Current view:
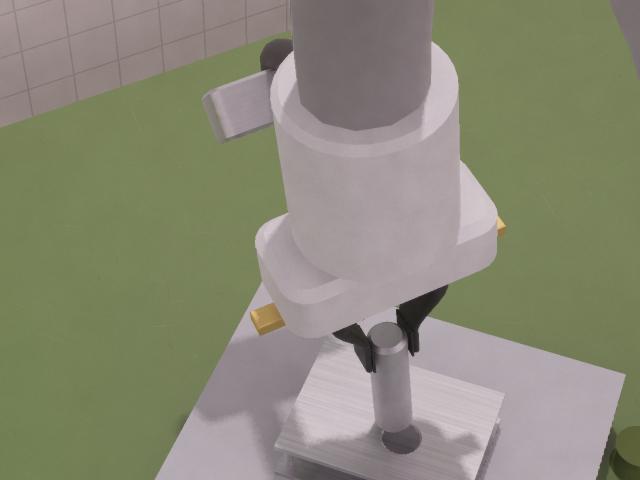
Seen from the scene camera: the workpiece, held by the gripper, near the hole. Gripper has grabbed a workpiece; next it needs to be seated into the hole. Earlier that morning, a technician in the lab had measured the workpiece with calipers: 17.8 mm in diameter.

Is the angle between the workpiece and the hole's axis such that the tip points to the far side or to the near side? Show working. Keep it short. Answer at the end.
Tip at (393, 418)
50 mm back along its center line: (388, 357)
If it were straight, that would be at (399, 351)
The difference has a component of 6.6 px to the near side
At about 1.76 px/mm, that's 6.6 / 1.76 = 3.8 mm
Its upper end leans asin(3.8 / 50) = 4° that way, so its tip points to the far side
Answer: Far side
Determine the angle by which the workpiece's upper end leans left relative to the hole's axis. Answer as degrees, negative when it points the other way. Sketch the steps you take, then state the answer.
Tip at (393, 418)
50 mm back along its center line: (388, 357)
If it were straight, that would be at (399, 351)
The difference has a component of 10.7 px left
At about 2.26 px/mm, that's 10.7 / 2.26 = 4.7 mm
Its upper end leans asin(4.7 / 50) = 5° that way, so its tip points right
Answer: 5
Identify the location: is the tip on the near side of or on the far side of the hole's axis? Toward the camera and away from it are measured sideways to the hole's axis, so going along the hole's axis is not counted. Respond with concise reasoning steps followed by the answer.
Tip at (393, 418), hole at (401, 437)
Gap along the axis ≈ 5.0 mm
Pushed straight in, it lands at (393, 424)
Its miss has a component of 11.8 px to the far side
Scale that way ≈ 1.74 px/mm
Offset = 11.8 / 1.74 = 6.8 mm
Answer: Far side
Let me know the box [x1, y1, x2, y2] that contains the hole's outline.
[382, 421, 420, 453]
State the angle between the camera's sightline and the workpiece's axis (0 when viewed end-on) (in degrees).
32°
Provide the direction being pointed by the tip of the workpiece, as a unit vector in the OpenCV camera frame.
[0.09, 0.64, 0.77]
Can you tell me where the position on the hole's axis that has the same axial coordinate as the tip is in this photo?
(401, 431)
